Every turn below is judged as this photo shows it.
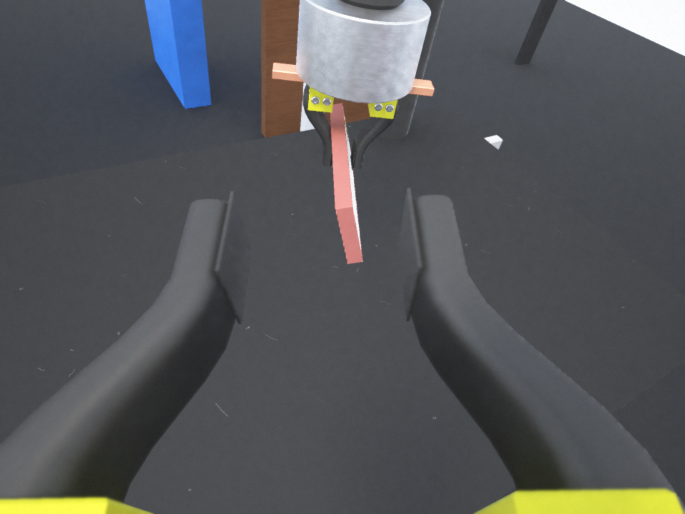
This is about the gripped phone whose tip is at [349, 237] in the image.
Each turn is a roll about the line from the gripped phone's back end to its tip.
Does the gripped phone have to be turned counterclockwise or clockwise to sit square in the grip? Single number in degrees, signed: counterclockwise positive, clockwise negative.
-17
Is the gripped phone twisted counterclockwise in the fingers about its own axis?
yes
